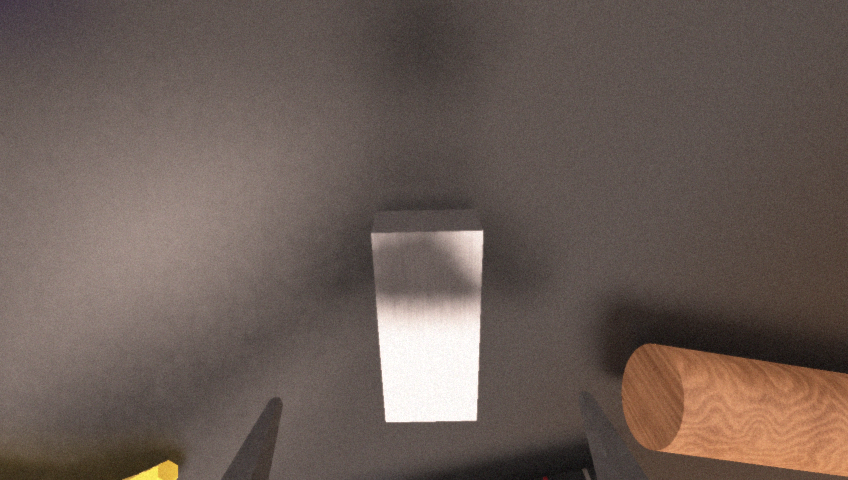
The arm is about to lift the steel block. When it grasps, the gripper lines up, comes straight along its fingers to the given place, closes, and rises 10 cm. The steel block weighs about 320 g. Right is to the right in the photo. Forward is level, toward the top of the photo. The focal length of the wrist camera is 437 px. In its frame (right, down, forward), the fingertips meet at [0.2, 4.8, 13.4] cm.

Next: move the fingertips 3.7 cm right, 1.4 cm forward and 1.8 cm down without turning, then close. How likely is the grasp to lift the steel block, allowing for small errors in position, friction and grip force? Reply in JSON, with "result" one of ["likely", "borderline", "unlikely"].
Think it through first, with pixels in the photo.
Open fingertips: [402, 329] and [679, 324]
Their height above the table: 1.2 cm
Way in: a finger hits the steel block at [402, 348].
Answer: {"result": "unlikely"}

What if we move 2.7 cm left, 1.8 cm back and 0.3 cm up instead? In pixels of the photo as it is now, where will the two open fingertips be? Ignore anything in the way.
[202, 450] and [489, 445]

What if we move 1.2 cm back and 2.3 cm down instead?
[304, 378] and [554, 373]

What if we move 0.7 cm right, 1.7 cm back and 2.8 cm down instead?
[326, 380] and [566, 375]
